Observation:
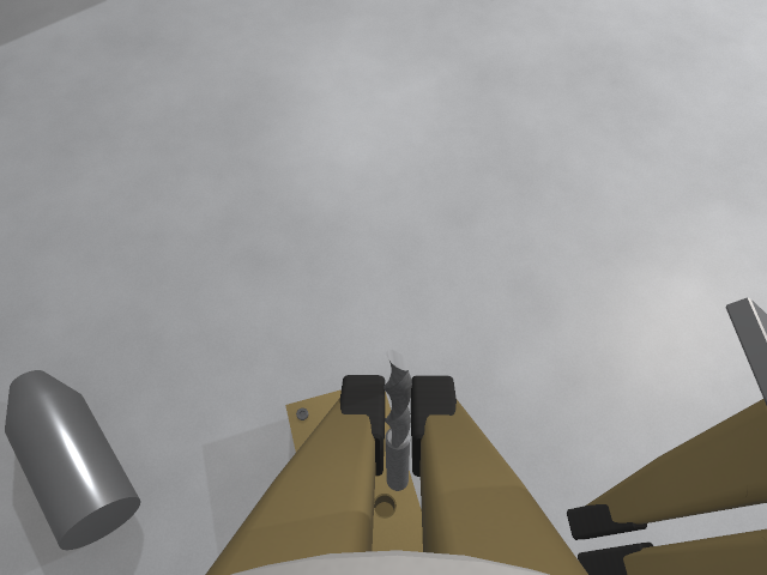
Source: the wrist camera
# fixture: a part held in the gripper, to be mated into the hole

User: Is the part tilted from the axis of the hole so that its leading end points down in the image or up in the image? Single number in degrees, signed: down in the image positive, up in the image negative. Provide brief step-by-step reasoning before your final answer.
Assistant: Leading end at [397, 480]
50 mm back along its center line: [397, 383]
If it were straight, that would be at [403, 425]
The difference has a component of 43.4 px up in the image
At about 5.2 px/mm, that's 43.4 / 5.2 = 8.3 mm
Its upper end leans asin(8.3 / 50) = 10° that way, so its leading end points down in the image
Final answer: 10
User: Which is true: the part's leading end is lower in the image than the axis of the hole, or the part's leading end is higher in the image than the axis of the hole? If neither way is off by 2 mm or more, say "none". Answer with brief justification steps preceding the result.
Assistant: Leading end at [397, 480], hole at [384, 505]
Gap along the axis ≈ 66.6 mm
Pushed straight in, it lands at [393, 519]
Its miss has a component of 13.7 px down in the image
Scale that way ≈ 3.0 px/mm
Offset = 13.7 / 3.0 = 4.6 mm
Final answer: Lower
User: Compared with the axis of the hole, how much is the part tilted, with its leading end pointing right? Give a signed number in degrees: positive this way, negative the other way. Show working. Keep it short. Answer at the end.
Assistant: Leading end at [397, 480]
50 mm back along its center line: [397, 383]
If it were straight, that would be at [403, 425]
The difference has a component of 4.5 px left
At about 5.37 px/mm, that's 4.5 / 5.37 = 0.8 mm
Its upper end leans asin(0.8 / 50) = 1° that way, so its leading end points right
Final answer: 1
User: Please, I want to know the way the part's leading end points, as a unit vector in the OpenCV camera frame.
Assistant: [0.02, 0.62, 0.79]
